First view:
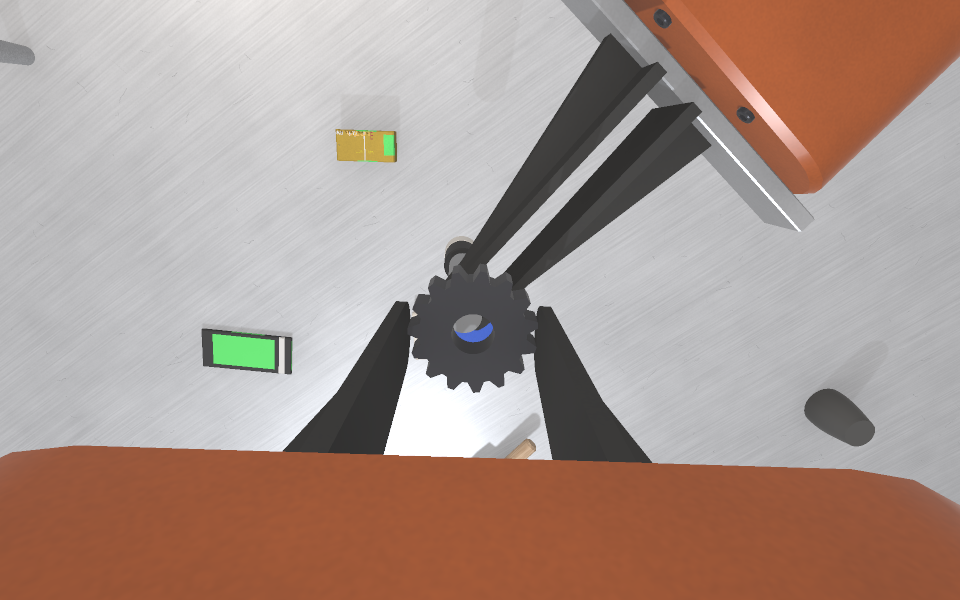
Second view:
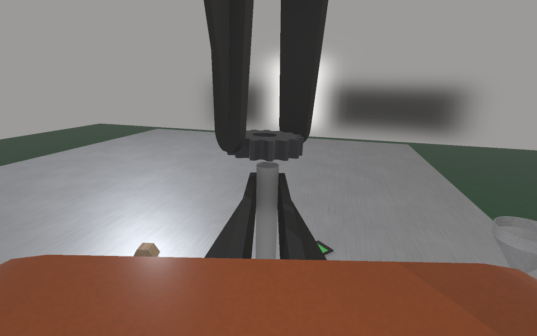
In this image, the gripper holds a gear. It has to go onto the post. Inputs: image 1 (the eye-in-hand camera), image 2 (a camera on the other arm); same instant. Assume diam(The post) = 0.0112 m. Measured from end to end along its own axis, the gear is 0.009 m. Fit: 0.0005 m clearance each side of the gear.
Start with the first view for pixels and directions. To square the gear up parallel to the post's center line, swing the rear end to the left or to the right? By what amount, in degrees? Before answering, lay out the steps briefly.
Leading end at [473, 323]
10 mm back along its center line: [472, 336]
If it were straight, that would be at [474, 336]
The difference has a component of 1.5 px to the left
At about 3.59 px/mm, that's 1.5 / 3.59 = 0.4 mm
Its rear end leans asin(0.4 / 10) = 2° that way, so its leading end points to the right
Answer: Right, 2 degrees
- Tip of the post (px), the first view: [464, 316]
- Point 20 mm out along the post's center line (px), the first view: [465, 340]
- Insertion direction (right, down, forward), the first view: [-0.04, -0.31, 0.95]
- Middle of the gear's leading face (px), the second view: [264, 152]
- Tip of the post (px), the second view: [267, 164]
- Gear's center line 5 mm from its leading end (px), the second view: [264, 142]
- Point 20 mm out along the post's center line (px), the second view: [268, 124]
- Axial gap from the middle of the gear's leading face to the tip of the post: 6.8 mm
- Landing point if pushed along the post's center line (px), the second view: [263, 165]
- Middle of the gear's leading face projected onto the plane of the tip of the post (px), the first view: [472, 315]

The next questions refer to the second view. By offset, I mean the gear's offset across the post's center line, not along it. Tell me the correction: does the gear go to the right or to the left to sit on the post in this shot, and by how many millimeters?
To the right, 1.9 millimeters

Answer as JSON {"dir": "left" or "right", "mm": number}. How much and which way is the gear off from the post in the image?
{"dir": "left", "mm": 1.9}
